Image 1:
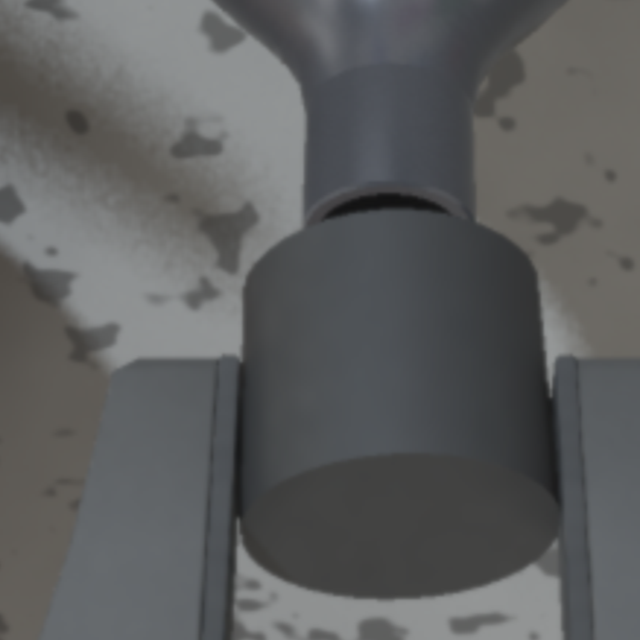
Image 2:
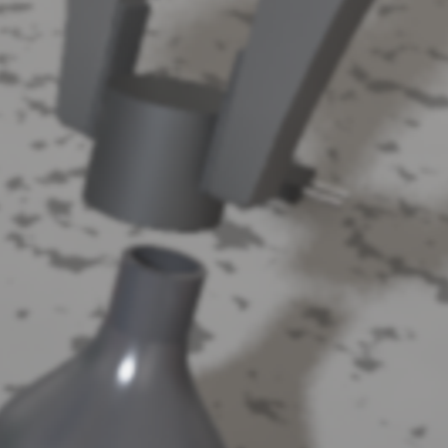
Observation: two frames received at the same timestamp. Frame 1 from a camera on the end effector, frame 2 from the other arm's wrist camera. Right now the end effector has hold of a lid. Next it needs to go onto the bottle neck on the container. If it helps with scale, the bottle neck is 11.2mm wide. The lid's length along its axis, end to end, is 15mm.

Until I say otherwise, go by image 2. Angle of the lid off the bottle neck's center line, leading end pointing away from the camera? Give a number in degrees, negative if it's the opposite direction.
-1

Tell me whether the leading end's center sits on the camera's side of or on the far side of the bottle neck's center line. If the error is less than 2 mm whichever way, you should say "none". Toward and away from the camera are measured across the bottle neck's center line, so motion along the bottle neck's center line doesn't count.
camera's side
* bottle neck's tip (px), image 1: (389, 234)
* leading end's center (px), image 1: (390, 291)
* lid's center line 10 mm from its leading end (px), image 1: (397, 442)
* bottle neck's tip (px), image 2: (165, 260)
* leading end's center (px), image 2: (150, 209)
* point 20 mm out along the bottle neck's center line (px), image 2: (204, 115)
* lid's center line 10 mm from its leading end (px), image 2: (167, 134)
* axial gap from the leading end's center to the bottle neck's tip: 7.7 mm
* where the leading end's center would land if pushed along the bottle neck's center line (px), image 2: (136, 264)
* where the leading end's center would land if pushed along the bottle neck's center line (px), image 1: (391, 184)
